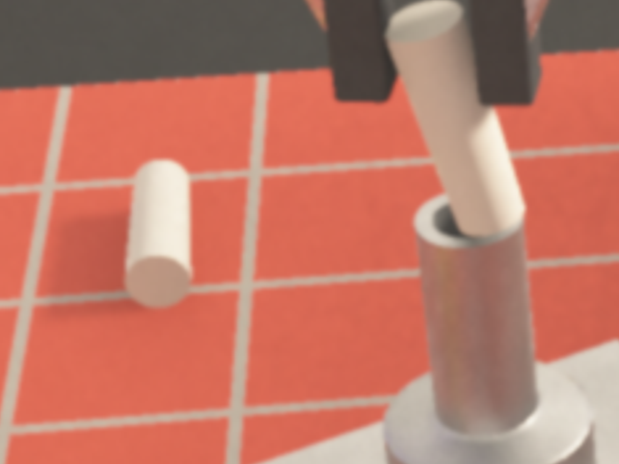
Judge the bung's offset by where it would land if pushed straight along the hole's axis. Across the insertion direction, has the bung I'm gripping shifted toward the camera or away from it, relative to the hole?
It has shifted toward the camera.

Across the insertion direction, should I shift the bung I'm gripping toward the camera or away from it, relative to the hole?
I should shift it away from the camera.

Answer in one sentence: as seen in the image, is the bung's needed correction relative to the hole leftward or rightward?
Its needed correction is leftward.

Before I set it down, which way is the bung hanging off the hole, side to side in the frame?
Right

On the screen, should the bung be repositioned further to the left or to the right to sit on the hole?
It should be repositioned further to the left.

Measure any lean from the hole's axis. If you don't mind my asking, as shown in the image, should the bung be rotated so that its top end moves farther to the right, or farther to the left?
Its top end should move 12° farther to the right.

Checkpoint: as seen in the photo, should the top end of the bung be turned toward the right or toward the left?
right
